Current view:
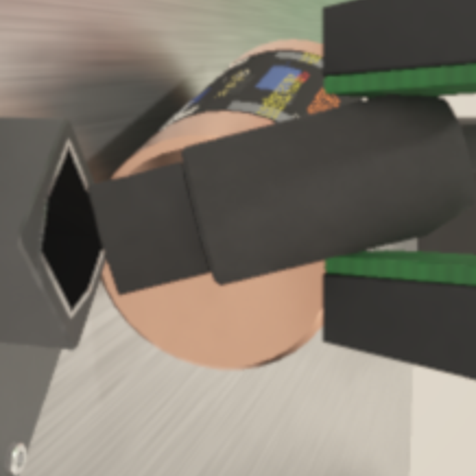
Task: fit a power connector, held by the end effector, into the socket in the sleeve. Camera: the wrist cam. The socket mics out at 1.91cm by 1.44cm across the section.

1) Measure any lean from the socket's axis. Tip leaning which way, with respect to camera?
Toward the camera.

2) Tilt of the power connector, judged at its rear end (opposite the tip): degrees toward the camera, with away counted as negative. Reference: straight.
-13.0°

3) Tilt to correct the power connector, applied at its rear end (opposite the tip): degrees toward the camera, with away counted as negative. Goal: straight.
13.0°

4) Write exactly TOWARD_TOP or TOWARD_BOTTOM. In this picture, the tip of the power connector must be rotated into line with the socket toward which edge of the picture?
TOWARD_TOP

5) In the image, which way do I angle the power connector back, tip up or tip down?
Tip up

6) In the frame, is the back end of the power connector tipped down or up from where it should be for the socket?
up
